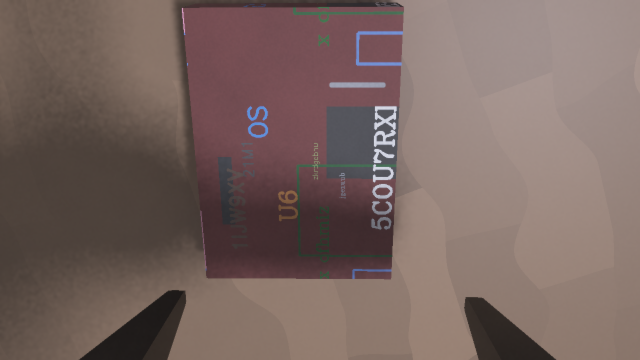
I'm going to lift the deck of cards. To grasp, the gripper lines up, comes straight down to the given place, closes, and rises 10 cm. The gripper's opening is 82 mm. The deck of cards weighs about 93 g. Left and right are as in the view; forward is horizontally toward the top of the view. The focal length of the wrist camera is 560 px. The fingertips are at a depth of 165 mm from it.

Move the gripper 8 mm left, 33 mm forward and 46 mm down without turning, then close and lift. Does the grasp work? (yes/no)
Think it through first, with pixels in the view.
Open fingertips: (187, 140) and (421, 145)
Their height above the table: 6 mm
Way in: clear.
The fingers overlap it by 12 mm from their tips.
Width at the pads: 66 mm
Once gripped, the pads press on it head-on.
Weight: about 93 g
Center of mass: (297, 146), 2 mm horizontally from the middle of where it's gripped
The pads can hold that.
Answer: yes

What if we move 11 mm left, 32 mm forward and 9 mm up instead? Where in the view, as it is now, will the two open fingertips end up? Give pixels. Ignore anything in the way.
(123, 210) and (440, 217)

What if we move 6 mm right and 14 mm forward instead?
(201, 253) and (489, 259)
